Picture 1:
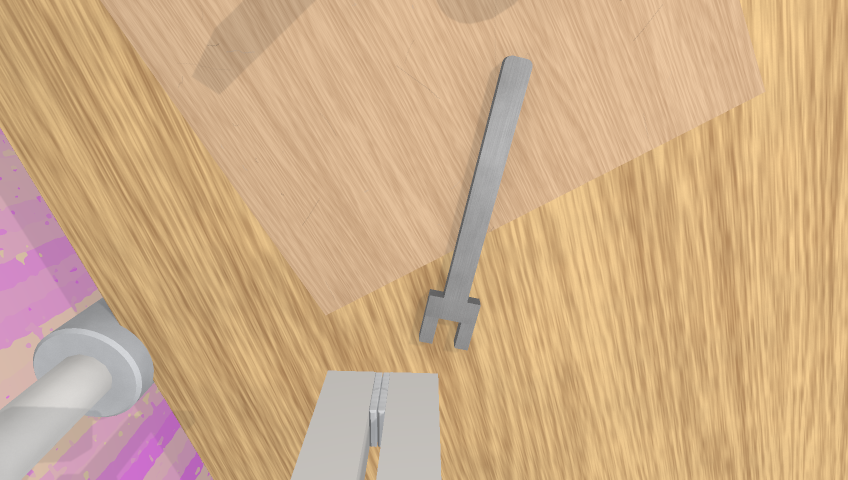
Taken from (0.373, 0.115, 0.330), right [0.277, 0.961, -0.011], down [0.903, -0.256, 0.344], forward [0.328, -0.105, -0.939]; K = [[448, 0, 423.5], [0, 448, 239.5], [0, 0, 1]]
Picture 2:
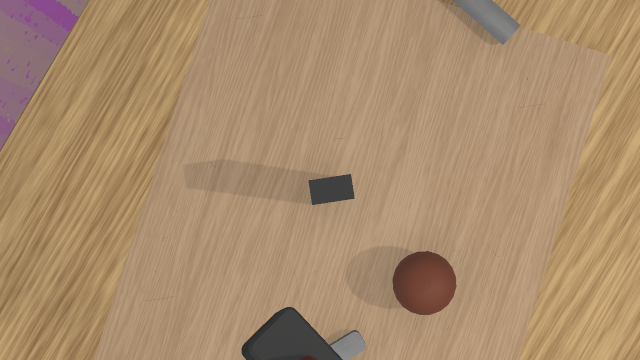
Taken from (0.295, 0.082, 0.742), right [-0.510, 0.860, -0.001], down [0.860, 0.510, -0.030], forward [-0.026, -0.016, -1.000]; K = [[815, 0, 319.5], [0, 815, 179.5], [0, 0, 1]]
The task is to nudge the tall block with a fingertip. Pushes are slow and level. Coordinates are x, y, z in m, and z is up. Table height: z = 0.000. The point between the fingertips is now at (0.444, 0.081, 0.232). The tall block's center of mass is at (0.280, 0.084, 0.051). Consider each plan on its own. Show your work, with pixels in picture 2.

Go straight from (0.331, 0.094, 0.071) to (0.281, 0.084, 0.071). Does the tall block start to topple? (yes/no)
Center of mass: (330, 190)
Path: (309, 249) to (330, 191)
The push is 0.071 m up, and the edge of the base is 0.011 m past the center of mass.
Tipping takes table friction over about 0.2, and most tables have more.
Answer: yes

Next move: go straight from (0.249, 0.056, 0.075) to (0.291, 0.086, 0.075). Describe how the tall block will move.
Center of mass: (330, 190)
Path: (321, 140) to (327, 202)
The push is 0.075 m up, and the edge of the base is 0.010 m past the center of mass.
Tipping takes table friction over about 0.1, and most tables have more.
Answer: It starts to tip over.
